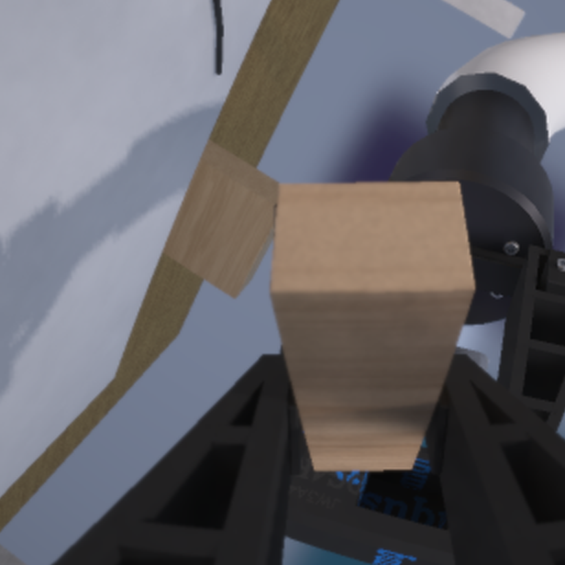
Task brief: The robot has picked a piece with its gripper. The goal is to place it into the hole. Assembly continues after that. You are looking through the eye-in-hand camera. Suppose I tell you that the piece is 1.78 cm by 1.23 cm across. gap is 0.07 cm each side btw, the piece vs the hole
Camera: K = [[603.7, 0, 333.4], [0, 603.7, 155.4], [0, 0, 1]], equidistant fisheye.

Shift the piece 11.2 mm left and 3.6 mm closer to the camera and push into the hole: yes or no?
No. That move goes the wrong way. Tilt the piece's rear end 7 degrees farther from the camera, pivoting on its leading end. Roll it 18 degrees clockwise, as seen from its rear end. Shift the piece 11.2 mm right and 3.6 mm closer to the camera. Then guide it straight in.
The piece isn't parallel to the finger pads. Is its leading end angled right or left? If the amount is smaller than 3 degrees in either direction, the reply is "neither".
neither
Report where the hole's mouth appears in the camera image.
[410, 488]
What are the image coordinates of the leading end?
[362, 439]
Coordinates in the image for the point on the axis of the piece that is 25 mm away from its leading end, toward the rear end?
[364, 395]
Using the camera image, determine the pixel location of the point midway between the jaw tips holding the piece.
[364, 388]
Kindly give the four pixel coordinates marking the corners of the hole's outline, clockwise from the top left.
[374, 446], [464, 470], [448, 530], [354, 505]
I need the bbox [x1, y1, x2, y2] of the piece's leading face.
[314, 408, 411, 470]
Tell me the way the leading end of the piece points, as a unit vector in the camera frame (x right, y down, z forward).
[0.03, 0.68, 0.73]
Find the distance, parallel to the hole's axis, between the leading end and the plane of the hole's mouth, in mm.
11.8 mm
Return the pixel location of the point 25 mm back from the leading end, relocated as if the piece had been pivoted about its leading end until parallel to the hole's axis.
[370, 378]
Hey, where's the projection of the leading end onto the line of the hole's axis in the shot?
[417, 469]
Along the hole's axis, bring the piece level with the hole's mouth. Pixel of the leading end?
[360, 460]
